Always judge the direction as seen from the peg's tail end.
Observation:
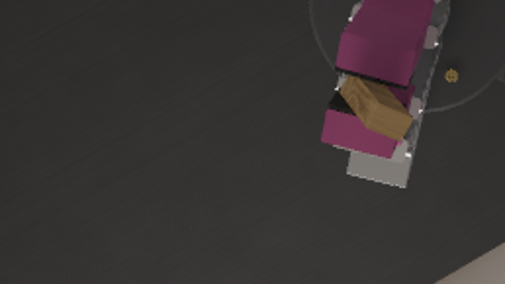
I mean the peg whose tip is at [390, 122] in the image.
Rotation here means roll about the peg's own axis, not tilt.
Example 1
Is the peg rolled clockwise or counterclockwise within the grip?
counterclockwise
